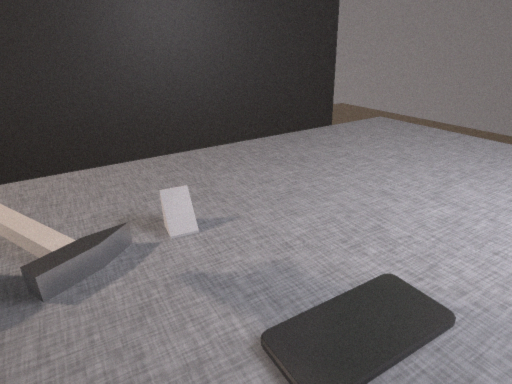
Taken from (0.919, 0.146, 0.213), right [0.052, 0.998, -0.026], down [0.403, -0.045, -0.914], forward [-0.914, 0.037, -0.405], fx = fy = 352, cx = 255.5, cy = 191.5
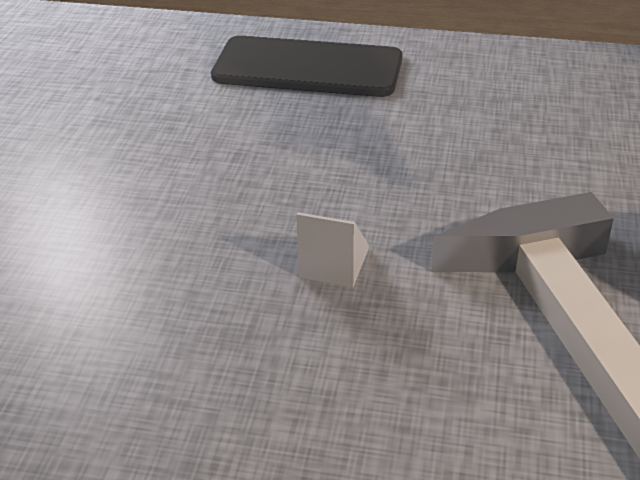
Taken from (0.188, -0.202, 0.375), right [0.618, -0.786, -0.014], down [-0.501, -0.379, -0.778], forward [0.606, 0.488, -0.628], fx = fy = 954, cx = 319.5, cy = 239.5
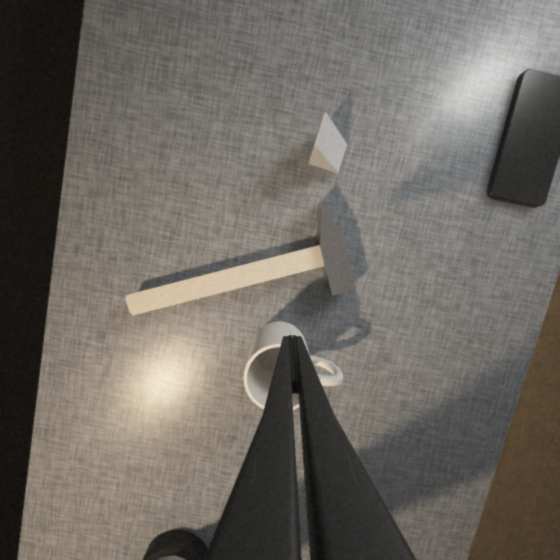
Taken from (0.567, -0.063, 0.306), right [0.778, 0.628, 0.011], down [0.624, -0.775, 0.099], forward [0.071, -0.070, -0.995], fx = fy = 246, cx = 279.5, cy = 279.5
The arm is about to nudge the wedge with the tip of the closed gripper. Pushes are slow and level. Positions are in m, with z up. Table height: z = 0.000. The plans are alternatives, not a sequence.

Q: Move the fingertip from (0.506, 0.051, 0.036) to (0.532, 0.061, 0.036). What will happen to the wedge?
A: It slides, and turns counterclockwise by about 35° (seen from above).

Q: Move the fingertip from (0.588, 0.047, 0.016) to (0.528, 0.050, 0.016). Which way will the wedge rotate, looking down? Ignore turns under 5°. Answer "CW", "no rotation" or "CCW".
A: CW

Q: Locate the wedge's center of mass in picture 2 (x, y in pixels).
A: (331, 247)
